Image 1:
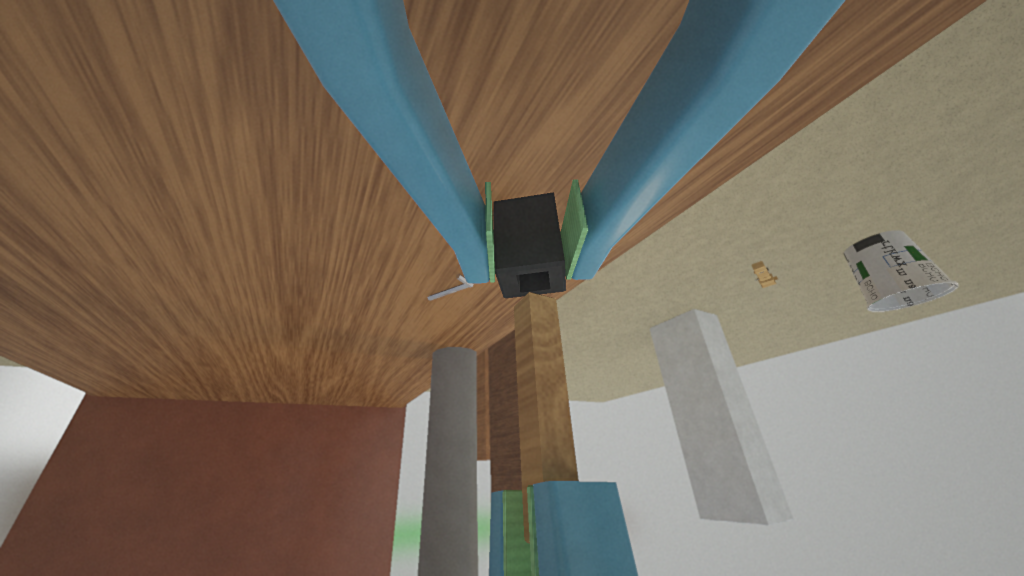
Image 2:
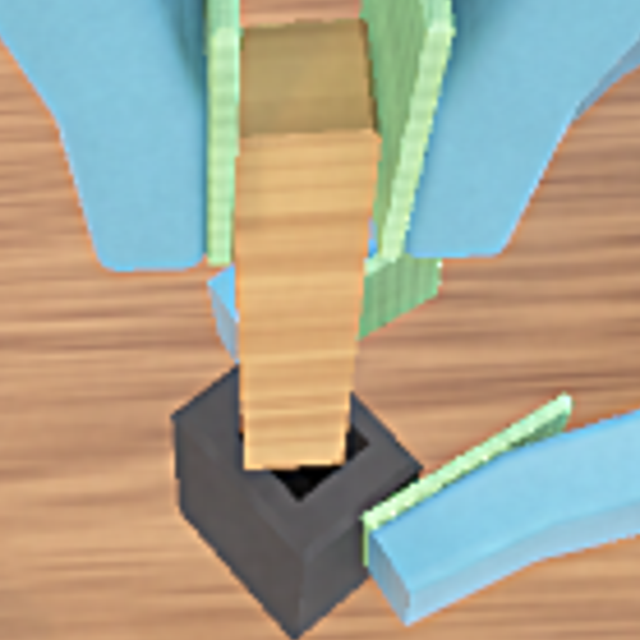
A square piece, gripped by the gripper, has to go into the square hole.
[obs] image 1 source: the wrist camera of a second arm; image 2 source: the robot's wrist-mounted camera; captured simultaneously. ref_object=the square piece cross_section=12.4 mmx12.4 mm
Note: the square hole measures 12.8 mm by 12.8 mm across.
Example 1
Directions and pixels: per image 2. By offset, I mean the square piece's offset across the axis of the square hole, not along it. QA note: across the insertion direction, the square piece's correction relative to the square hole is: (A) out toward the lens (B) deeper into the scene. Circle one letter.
B
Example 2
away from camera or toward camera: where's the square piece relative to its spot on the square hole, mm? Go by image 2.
toward camera, 1.3 mm
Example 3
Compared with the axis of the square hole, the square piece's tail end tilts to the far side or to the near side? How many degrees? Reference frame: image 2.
1° to the near side
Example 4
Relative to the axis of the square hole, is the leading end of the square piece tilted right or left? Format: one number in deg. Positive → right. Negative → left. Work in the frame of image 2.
1
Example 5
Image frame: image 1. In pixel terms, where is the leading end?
(534, 301)
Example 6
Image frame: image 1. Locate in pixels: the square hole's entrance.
(533, 282)
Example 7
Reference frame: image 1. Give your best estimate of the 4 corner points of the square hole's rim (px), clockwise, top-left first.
(515, 275), (548, 271), (550, 289), (520, 292)
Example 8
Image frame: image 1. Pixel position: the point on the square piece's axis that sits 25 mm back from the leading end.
(539, 361)
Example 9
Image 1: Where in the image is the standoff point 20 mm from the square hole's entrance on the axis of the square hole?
(537, 326)
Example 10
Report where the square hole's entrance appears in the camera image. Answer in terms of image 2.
(302, 438)
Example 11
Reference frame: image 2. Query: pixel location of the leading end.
(290, 422)
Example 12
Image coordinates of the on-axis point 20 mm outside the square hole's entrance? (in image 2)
(310, 375)
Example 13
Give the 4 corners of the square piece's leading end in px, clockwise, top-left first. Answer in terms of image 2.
(244, 386), (329, 380), (336, 460), (250, 466)
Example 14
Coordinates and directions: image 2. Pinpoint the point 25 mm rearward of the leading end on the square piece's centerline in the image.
(292, 341)
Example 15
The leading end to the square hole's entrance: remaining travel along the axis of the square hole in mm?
7.8 mm
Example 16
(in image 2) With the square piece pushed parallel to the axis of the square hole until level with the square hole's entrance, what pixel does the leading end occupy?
(287, 445)
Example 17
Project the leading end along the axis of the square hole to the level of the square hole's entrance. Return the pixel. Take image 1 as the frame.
(533, 285)
